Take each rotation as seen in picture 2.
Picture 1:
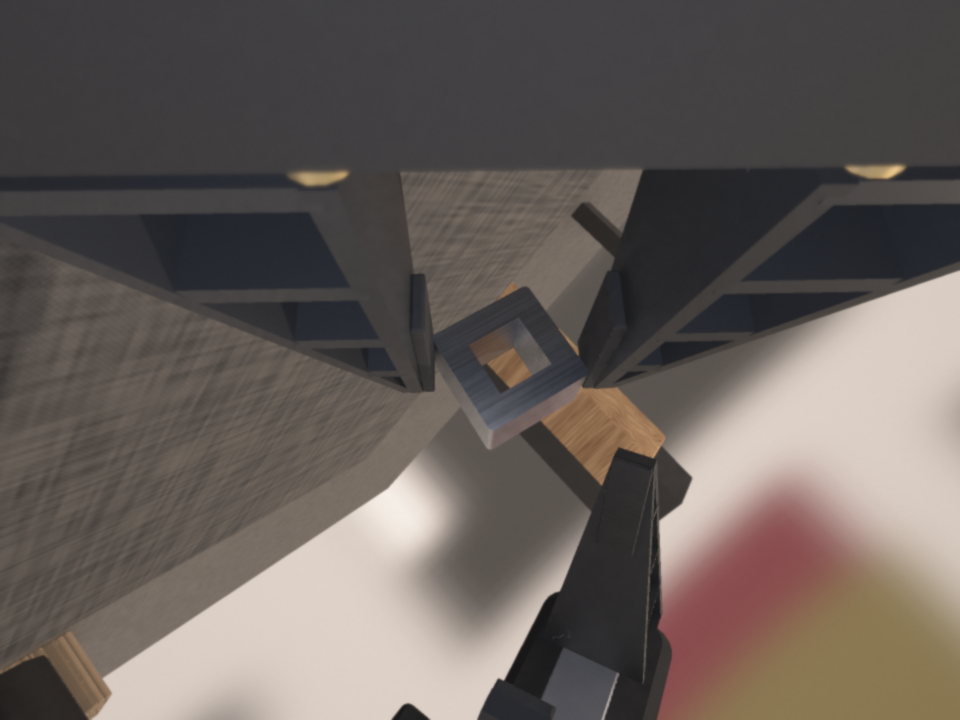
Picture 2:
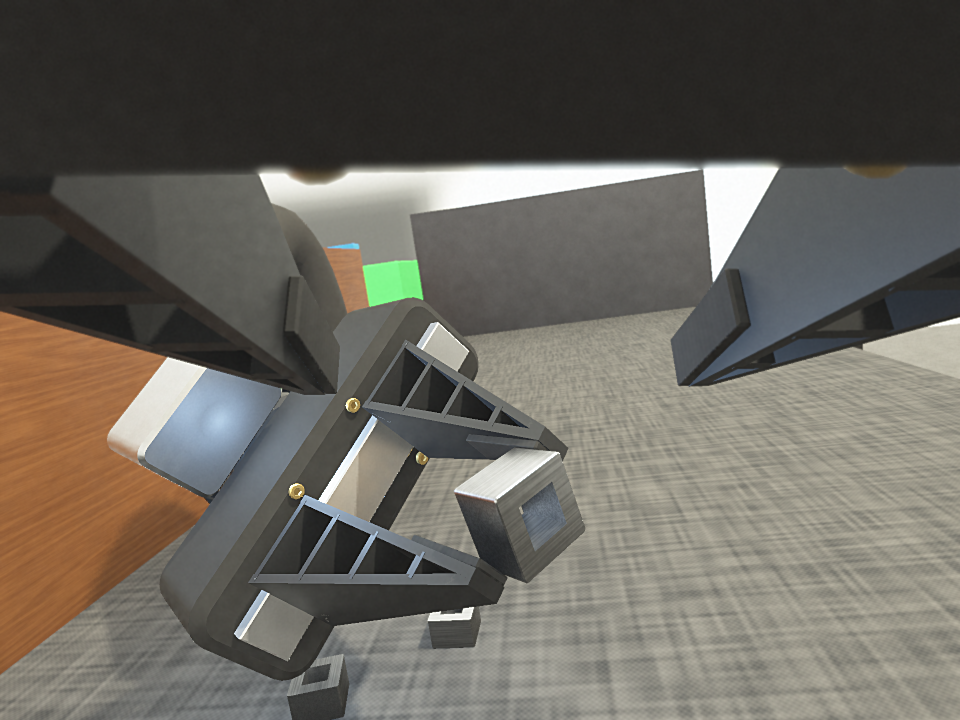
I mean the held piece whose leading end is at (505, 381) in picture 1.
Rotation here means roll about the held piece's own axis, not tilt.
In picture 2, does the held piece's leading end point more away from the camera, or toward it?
toward
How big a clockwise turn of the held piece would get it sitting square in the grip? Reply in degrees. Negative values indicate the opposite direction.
-30
